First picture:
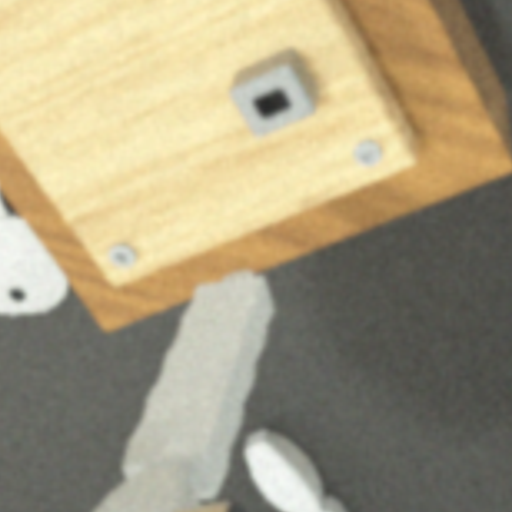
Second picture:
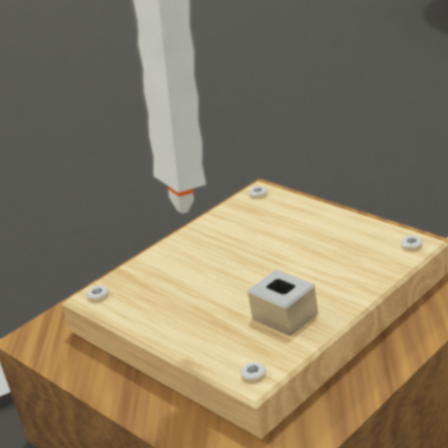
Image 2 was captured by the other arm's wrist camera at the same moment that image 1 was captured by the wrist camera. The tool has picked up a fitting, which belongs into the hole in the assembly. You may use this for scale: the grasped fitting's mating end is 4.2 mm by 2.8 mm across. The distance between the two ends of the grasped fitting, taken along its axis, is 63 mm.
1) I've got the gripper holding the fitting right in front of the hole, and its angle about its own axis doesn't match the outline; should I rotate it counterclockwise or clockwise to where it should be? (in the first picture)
Rotate it 14° counterclockwise.

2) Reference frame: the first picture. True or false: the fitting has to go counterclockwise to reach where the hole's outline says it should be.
True.

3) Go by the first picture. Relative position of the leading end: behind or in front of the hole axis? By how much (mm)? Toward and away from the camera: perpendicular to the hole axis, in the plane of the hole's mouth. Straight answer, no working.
behind, 14.8 mm

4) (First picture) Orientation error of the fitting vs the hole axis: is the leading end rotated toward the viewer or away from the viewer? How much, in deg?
away, 5°

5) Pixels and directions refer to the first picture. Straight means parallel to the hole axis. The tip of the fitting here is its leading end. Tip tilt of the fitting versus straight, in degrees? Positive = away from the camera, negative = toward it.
+5°

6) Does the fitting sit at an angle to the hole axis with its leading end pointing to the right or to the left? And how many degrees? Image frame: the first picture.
right, 4°

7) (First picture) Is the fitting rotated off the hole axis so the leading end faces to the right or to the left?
right

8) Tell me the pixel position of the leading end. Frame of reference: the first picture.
(243, 275)

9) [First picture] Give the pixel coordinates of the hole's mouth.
(271, 103)

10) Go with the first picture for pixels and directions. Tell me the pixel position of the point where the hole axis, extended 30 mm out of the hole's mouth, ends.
(241, 221)

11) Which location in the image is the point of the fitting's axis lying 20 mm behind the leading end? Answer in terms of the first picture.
(211, 364)

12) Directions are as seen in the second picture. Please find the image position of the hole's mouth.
(280, 286)

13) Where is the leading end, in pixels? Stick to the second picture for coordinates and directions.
(182, 210)

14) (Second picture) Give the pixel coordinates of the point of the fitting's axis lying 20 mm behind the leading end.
(171, 99)

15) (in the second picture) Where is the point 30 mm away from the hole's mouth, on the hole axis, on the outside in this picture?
(259, 140)

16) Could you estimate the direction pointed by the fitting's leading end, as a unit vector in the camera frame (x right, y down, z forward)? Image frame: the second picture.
[0.04, 0.90, 0.44]

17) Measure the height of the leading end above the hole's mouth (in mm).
20.2 mm

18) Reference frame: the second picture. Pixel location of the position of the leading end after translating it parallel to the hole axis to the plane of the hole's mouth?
(202, 305)

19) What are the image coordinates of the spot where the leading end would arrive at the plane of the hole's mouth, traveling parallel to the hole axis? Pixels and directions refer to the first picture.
(262, 193)
